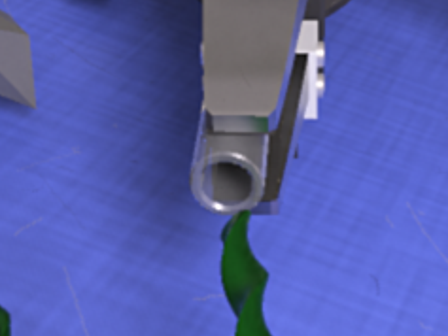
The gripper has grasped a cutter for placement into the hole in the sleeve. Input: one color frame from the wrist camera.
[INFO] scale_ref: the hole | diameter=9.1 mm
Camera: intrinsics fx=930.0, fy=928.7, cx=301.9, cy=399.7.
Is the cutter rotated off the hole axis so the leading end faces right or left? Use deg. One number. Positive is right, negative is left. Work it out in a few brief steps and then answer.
Leading end at [235, 226]
20 mm back along its center line: [248, 295]
If it were straight, that would be at [227, 298]
The difference has a component of 20.8 px right
At about 6.09 px/mm, that's 20.8 / 6.09 = 3.4 mm
Its tail end leans asin(3.4 / 20) = 10° that way, so its leading end points left
Answer: -10
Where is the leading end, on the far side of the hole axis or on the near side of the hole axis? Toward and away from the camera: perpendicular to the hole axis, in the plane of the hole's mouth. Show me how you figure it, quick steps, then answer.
Leading end at [235, 226], hole at [226, 186]
Gap along the axis ≈ 2.0 mm
Pushed straight in, it lands at [236, 219]
Its miss has a component of 31.6 px to the far side
Scale that way ≈ 4.68 px/mm
Offset = 31.6 / 4.68 = 6.8 mm
Answer: far side
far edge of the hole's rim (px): [224, 207]
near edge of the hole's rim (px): [229, 164]
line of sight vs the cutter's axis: 35°
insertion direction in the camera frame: [0.02, -0.73, 0.69]
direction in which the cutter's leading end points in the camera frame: [-0.16, -0.70, 0.69]
